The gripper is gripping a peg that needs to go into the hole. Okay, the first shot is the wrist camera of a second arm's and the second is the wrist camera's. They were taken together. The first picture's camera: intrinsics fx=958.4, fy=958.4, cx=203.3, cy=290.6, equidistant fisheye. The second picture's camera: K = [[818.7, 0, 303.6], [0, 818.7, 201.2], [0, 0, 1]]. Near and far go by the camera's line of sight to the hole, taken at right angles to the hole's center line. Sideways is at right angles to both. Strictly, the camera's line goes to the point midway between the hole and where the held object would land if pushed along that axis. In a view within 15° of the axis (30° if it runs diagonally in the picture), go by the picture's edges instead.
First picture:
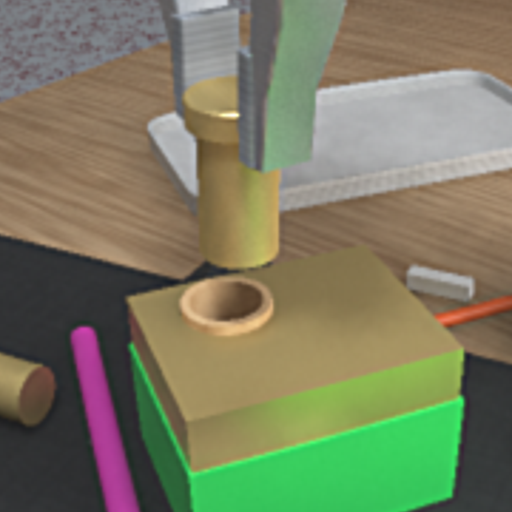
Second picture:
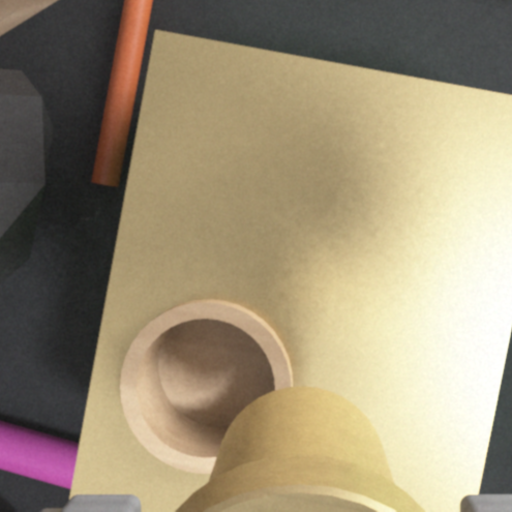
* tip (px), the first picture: (239, 247)
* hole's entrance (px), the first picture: (226, 300)
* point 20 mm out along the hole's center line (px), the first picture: (222, 248)
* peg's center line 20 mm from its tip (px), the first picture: (238, 188)
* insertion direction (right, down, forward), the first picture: [0.07, 0.85, 0.52]
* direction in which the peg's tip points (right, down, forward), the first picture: [0.03, 0.84, 0.55]
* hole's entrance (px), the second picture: (205, 388)
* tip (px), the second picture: (301, 471)
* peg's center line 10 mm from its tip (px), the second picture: (301, 496)
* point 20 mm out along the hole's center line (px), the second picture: (183, 420)
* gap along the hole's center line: 30.0 mm
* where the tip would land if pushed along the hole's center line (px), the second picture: (309, 411)
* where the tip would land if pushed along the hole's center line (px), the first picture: (243, 330)
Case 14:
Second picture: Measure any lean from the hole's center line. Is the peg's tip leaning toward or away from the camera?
It's leaning away from the camera.
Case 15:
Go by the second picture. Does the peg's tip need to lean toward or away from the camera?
It needs to lean toward the camera.
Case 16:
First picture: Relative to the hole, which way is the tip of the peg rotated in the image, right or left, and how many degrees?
Left, 2 degrees
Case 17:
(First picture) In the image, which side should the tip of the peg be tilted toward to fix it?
Right
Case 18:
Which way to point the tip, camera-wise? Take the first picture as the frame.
Toward the camera.
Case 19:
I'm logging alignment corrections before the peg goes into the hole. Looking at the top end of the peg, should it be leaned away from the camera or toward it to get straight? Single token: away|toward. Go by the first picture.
away
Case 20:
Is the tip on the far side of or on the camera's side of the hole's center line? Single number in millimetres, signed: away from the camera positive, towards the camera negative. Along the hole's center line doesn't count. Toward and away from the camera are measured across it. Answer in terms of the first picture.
-18.3
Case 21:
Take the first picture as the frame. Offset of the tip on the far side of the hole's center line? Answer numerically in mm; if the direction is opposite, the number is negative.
-18.3
